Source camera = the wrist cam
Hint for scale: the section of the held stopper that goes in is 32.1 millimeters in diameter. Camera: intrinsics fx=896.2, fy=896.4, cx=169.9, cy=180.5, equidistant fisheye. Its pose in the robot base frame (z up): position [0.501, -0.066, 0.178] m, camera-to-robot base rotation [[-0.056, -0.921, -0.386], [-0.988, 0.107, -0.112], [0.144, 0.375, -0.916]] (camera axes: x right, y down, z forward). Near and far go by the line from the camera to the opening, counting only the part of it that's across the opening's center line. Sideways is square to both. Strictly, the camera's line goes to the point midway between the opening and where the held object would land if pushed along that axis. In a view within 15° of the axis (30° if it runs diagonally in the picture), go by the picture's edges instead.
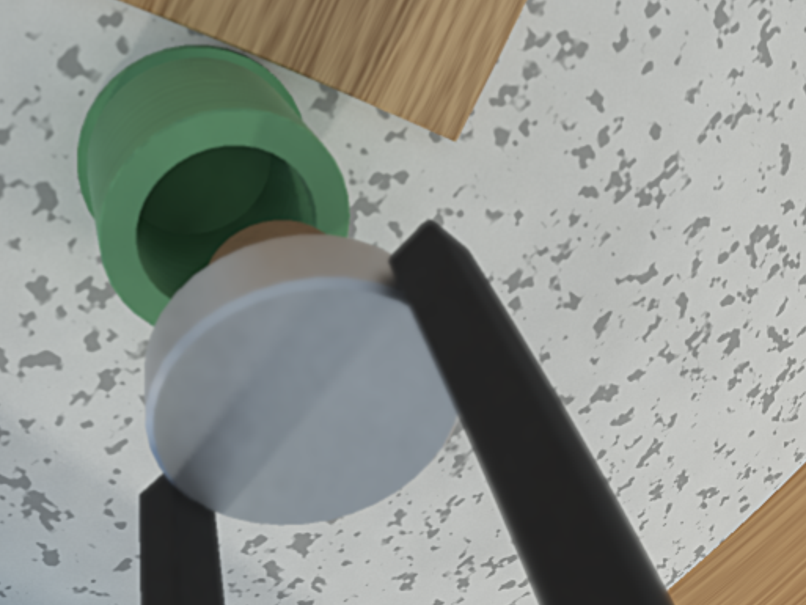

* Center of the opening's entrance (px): (227, 232)
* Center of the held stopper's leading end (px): (276, 284)
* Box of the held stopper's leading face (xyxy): [204, 220, 346, 342]
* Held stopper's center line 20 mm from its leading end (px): (294, 355)
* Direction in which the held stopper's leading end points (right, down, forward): [-0.04, -0.44, 0.90]
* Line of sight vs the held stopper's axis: 33.6 degrees
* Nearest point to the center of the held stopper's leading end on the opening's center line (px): (242, 262)
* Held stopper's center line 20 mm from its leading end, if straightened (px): (308, 347)
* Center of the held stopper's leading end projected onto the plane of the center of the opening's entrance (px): (260, 253)
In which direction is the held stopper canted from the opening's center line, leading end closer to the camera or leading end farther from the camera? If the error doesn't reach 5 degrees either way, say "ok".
ok
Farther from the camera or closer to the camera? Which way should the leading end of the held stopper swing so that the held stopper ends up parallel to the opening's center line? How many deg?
0.5 degrees farther
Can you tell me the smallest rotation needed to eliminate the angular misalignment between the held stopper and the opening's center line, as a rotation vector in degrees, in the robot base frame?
[6, 3, 0]
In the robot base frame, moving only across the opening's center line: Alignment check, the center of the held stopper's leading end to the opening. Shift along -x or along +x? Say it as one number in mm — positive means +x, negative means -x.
+4.9
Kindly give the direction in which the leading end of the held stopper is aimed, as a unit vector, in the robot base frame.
[0.06, -0.11, -0.99]
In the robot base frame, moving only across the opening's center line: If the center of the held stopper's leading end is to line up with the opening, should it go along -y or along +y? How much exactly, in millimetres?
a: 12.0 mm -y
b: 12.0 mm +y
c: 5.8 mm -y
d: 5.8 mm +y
d
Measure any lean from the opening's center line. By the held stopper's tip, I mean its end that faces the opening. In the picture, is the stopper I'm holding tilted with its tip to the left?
No
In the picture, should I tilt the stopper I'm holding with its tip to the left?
Yes
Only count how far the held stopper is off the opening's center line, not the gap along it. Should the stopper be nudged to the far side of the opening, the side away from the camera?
No
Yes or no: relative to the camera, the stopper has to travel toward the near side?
Yes
